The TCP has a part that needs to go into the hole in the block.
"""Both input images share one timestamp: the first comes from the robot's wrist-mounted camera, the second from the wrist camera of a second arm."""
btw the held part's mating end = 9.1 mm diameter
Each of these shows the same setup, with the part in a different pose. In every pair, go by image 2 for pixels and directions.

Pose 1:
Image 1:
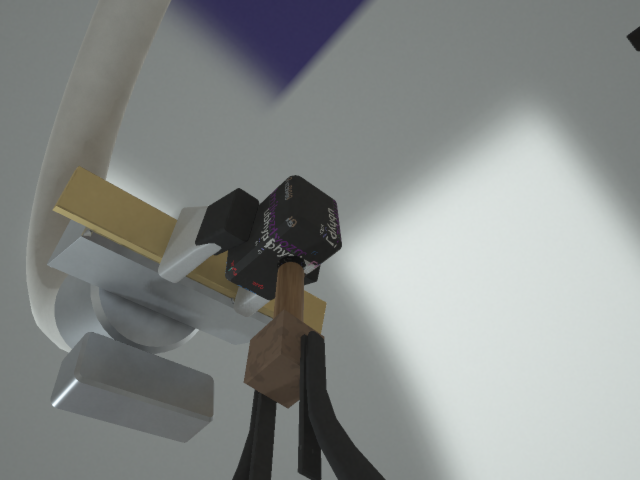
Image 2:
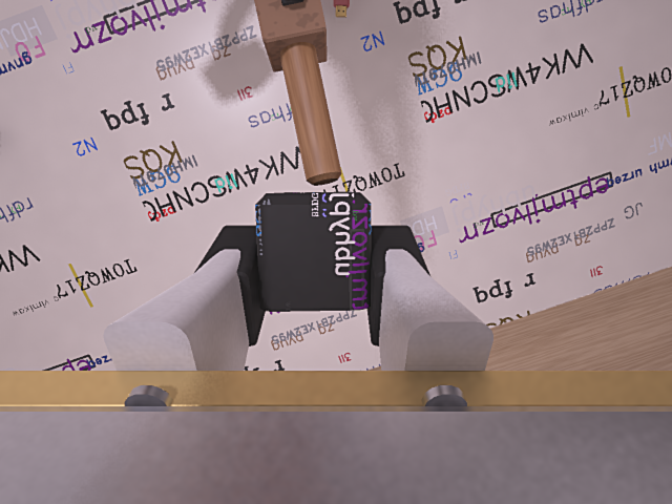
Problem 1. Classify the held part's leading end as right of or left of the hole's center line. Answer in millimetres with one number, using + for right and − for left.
-0.1
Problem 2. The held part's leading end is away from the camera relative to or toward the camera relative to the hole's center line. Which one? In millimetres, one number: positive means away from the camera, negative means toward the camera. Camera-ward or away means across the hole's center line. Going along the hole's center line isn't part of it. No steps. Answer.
-0.1

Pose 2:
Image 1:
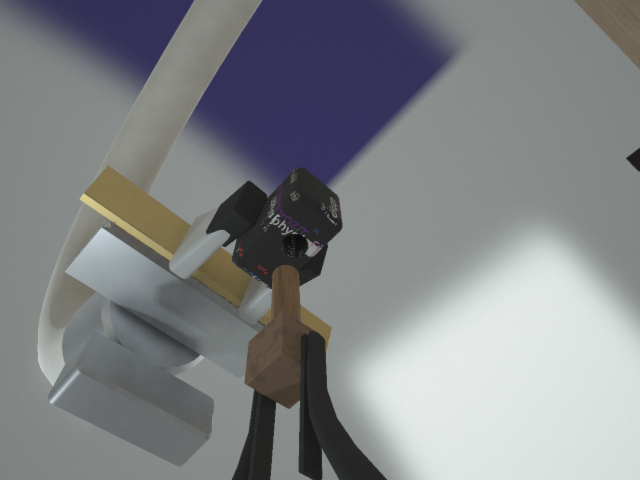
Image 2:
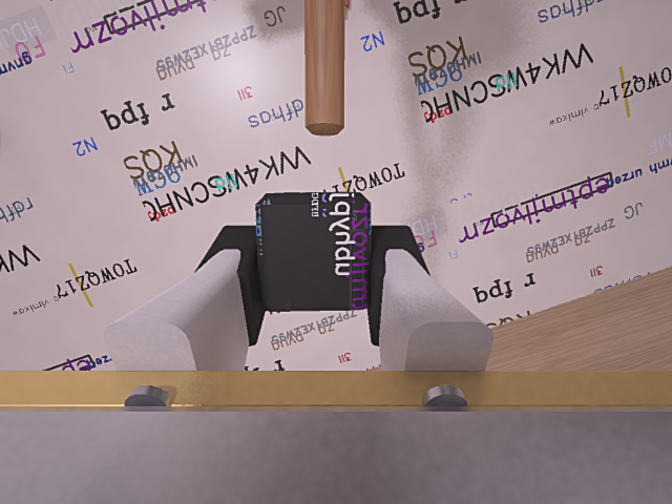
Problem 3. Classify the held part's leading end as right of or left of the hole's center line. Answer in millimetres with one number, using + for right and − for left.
-0.1
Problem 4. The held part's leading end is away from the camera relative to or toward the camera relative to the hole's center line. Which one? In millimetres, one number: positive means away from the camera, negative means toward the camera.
-4.2

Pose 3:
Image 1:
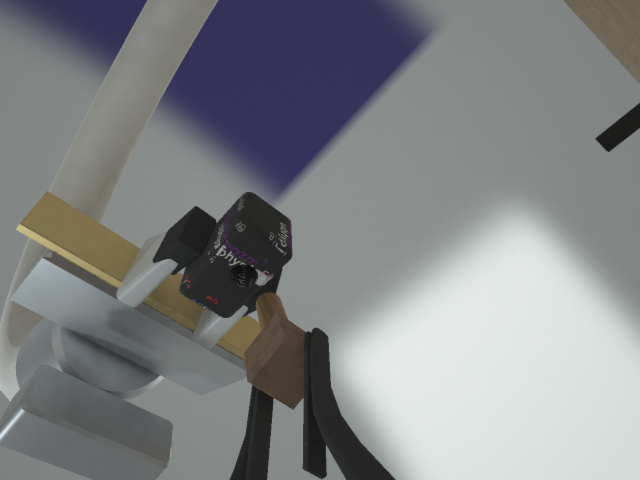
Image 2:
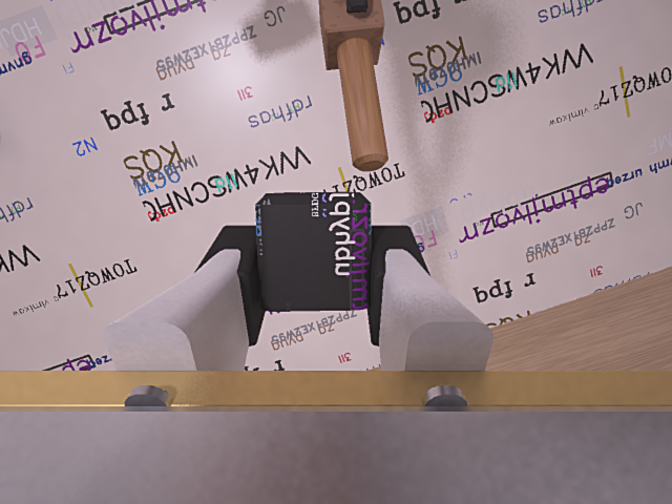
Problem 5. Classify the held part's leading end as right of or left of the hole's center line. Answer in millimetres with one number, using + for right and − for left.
11.3
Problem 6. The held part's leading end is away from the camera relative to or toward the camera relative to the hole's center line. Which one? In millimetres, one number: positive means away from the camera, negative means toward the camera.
0.6
